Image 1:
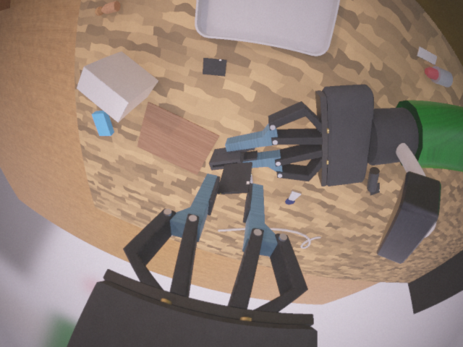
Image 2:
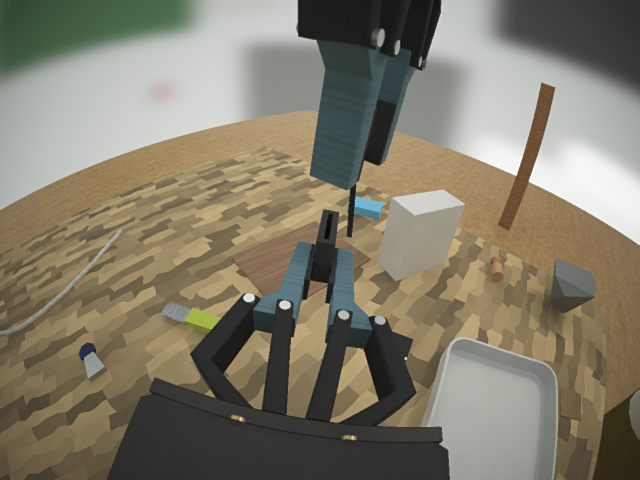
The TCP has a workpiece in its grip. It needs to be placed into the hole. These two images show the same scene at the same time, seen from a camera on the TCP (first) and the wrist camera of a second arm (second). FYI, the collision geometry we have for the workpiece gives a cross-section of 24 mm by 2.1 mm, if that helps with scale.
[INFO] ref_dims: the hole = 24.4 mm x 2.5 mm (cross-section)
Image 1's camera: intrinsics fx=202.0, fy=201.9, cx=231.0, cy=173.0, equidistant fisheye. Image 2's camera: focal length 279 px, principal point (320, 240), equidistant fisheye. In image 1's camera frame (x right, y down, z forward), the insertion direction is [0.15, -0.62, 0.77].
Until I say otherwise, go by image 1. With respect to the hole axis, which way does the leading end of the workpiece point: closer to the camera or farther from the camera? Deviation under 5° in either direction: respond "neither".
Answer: closer

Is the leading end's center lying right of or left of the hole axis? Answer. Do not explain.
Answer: right

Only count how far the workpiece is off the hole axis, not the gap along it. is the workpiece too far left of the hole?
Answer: no

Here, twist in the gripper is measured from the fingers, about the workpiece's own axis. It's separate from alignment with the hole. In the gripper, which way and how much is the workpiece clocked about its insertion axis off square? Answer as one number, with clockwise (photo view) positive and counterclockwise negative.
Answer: -22.9°

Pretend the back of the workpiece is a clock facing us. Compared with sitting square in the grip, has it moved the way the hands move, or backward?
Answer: It has moved backward, 22.9°.

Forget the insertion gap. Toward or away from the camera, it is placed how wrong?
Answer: Too much toward the camera

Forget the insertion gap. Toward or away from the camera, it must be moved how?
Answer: Away from the camera

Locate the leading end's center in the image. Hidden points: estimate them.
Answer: (238, 163)

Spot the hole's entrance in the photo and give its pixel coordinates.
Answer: (225, 165)

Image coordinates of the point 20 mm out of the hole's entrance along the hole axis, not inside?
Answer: (221, 178)

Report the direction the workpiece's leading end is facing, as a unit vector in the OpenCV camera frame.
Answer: [0.16, -0.70, 0.70]

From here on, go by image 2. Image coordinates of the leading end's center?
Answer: (349, 222)

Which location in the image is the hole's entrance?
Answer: (328, 224)

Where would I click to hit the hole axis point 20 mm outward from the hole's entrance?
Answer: (334, 189)

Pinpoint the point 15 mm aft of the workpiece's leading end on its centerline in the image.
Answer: (352, 190)

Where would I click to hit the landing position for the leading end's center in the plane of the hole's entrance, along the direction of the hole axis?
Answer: (344, 247)

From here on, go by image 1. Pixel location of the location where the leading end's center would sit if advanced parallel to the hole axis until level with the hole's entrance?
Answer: (240, 155)
